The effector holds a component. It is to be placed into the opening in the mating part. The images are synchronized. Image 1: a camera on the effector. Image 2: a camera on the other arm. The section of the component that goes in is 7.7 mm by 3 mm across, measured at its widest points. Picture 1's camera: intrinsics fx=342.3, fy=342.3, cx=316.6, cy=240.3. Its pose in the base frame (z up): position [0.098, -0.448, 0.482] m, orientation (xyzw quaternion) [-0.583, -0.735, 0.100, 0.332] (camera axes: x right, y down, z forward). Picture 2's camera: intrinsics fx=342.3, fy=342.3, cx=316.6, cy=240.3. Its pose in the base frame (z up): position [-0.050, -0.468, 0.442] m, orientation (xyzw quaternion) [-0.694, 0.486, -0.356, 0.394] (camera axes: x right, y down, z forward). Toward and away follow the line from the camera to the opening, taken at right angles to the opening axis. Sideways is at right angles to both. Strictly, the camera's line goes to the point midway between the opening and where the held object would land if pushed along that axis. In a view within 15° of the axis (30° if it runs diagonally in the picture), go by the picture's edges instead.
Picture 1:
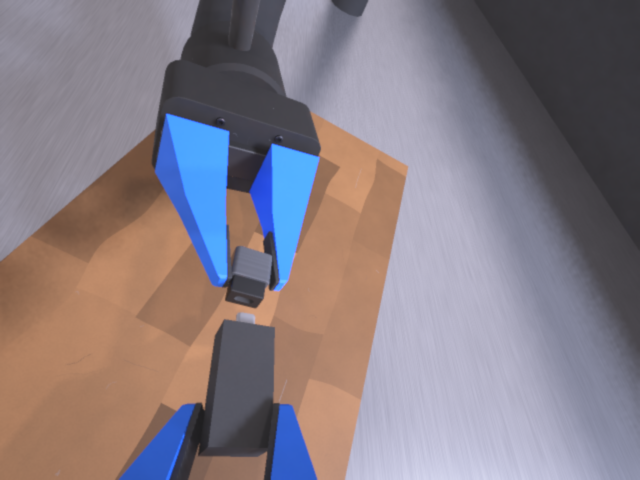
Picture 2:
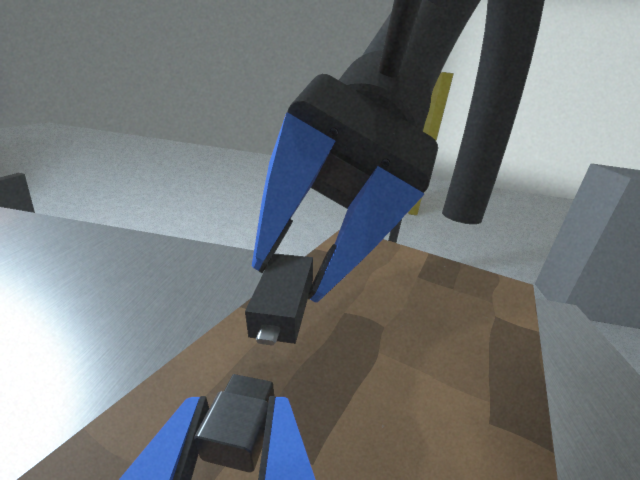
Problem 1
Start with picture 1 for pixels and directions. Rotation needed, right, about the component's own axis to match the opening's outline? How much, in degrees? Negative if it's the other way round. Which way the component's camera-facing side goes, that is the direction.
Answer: 1

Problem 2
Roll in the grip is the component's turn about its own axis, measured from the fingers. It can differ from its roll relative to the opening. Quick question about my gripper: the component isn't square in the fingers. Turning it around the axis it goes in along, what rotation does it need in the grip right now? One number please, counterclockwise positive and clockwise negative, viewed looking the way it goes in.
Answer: 26°

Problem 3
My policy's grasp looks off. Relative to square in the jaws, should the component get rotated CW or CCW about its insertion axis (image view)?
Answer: CCW

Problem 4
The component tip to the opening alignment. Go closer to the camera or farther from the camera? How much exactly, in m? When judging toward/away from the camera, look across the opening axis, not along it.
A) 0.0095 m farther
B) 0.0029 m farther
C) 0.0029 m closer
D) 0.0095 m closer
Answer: A

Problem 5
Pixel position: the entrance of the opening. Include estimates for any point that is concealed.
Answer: (244, 300)

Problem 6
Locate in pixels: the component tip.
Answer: (245, 314)

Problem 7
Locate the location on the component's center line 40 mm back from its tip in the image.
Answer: (236, 425)

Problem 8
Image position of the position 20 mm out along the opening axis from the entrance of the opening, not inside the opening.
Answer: (236, 342)

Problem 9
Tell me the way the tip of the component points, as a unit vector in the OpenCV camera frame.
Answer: [-0.06, -0.76, 0.65]

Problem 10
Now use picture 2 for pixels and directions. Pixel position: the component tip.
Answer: (265, 342)

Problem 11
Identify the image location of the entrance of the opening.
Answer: (254, 386)

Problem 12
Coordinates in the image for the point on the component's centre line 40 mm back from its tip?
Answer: (289, 276)

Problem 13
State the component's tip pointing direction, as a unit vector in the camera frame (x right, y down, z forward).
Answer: [-0.16, 0.52, -0.84]

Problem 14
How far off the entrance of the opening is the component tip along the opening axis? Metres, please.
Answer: 0.0122 m

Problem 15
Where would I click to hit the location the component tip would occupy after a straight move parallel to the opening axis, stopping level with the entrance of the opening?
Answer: (253, 368)

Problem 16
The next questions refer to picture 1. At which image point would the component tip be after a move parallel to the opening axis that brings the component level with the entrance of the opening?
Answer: (250, 289)

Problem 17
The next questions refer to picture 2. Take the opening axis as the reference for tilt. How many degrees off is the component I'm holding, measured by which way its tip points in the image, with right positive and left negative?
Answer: 4°

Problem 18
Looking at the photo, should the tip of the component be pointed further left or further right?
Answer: It should be pointed further left.
